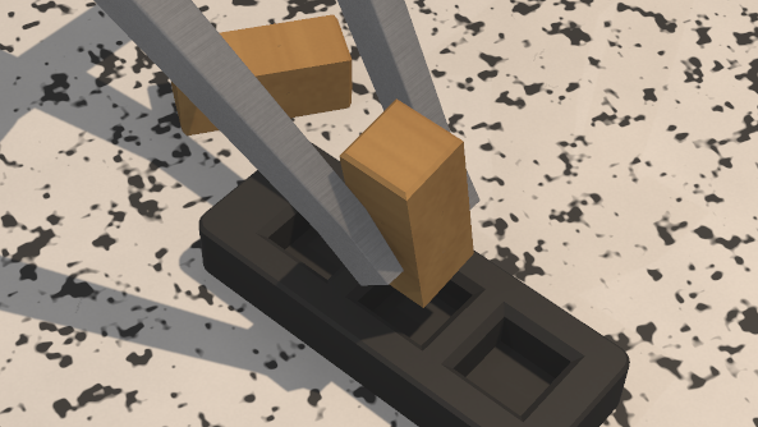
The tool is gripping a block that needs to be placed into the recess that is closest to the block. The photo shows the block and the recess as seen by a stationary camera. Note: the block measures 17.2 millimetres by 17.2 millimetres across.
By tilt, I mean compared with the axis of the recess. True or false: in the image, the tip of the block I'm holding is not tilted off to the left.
True
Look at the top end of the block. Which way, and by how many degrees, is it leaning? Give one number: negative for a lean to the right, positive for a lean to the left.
+7°
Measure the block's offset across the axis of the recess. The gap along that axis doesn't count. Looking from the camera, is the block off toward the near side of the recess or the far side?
Far side
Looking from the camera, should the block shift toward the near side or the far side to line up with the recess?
Near side
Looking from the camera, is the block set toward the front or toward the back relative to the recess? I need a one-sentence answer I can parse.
It is set toward the back.
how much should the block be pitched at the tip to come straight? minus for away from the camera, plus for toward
+7°
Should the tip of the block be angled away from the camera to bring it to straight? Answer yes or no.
no
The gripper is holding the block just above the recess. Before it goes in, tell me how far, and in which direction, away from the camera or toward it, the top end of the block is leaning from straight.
7 degrees, toward the camera
